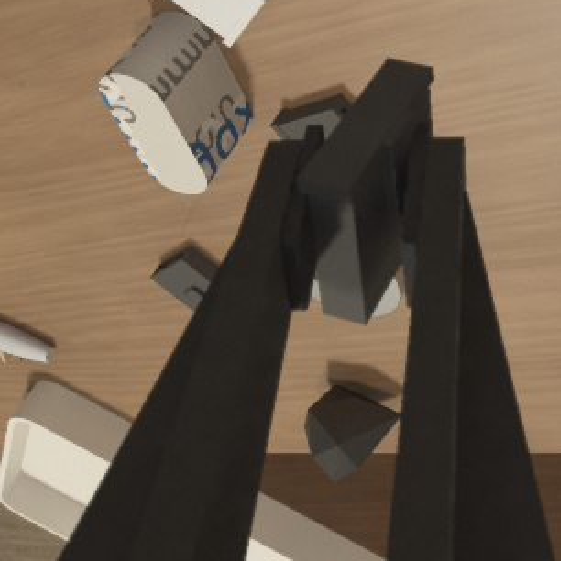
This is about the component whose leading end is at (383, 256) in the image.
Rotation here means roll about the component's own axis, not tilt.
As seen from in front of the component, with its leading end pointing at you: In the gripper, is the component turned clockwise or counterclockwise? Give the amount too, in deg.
20° counterclockwise
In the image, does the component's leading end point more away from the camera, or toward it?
Away
